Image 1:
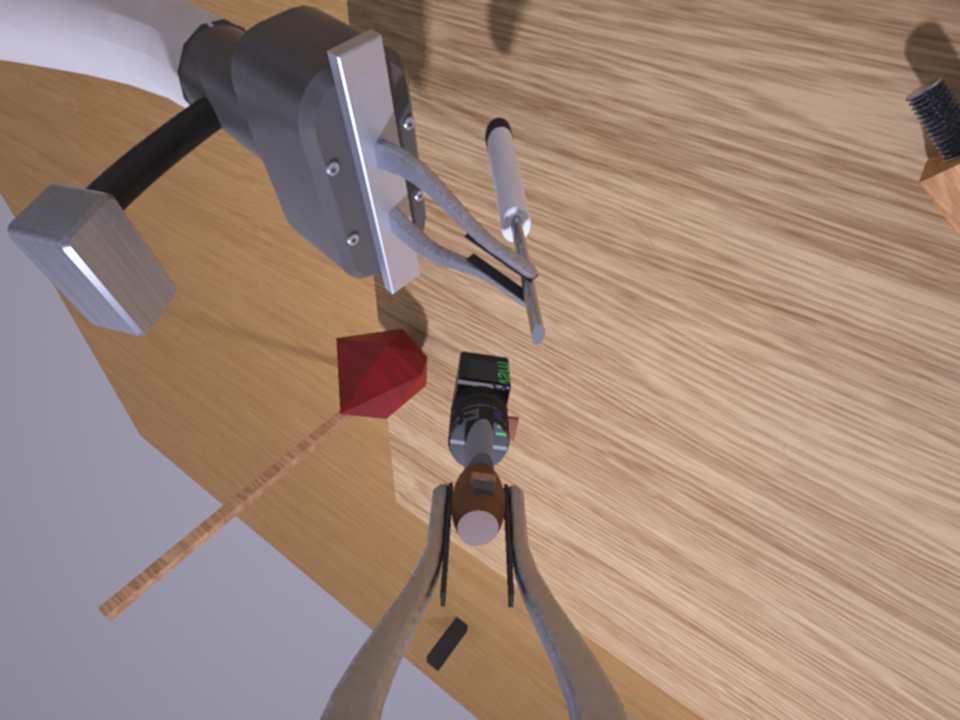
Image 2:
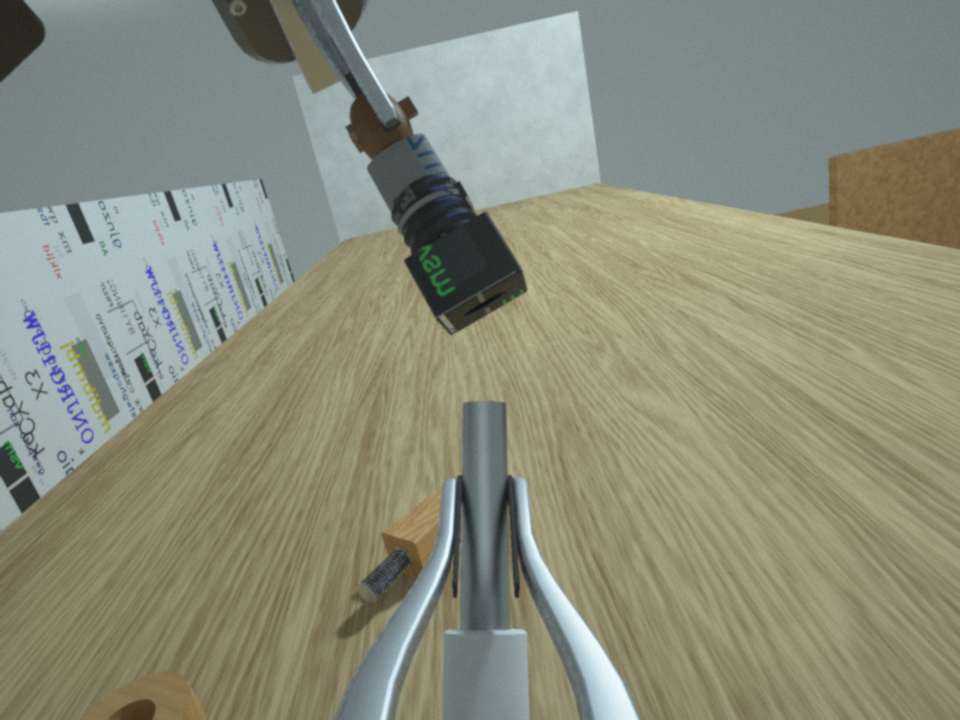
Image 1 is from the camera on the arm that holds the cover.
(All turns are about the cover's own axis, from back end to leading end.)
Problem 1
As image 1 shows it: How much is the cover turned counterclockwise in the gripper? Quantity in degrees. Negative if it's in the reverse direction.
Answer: -7.8
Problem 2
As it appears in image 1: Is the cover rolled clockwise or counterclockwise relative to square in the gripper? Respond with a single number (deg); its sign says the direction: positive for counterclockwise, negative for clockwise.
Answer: -7.8
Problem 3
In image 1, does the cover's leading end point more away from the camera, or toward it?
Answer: Away
